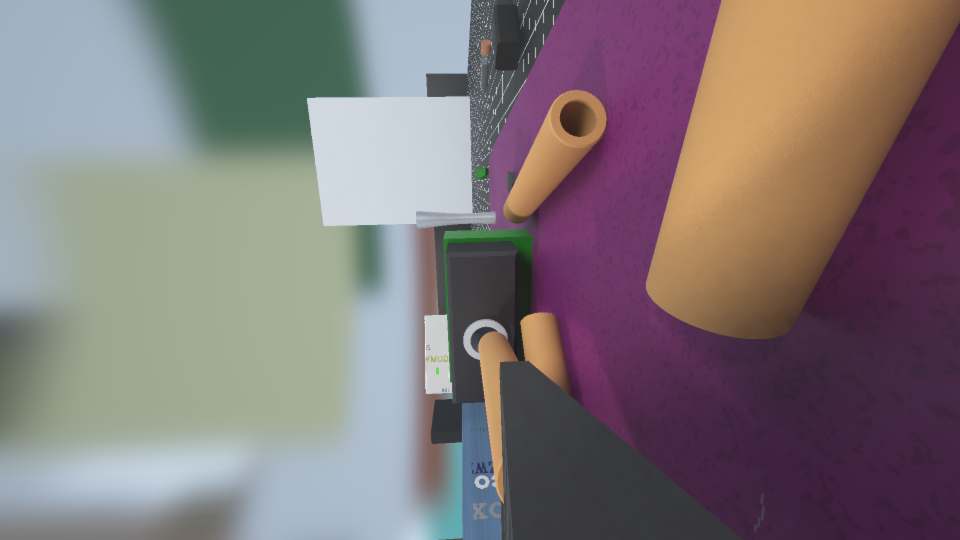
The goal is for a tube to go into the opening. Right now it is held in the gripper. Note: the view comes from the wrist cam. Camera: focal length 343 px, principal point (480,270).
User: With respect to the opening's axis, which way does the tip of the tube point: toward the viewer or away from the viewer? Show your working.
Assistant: If it were straight, the tube would be seen about 30° from end-on
It's seen about 15° from end-on
Its tail end leans 30 - 15 = 15° toward the viewer, so its tip points away from the viewer
Answer: away
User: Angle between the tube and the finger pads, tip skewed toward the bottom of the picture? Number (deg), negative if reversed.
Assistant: +15
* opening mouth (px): (485,340)
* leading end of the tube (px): (493,346)
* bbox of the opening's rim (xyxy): [470, 326, 500, 354]
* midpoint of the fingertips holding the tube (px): (513,406)
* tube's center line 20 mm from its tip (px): (497,358)
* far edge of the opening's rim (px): (488,354)
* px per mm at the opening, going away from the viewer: 1.8
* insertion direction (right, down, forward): [-0.05, -0.28, 0.96]
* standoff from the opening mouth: 6.6 mm
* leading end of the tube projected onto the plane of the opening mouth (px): (492,340)
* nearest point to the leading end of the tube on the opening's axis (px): (486,347)
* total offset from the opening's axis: 3.5 mm
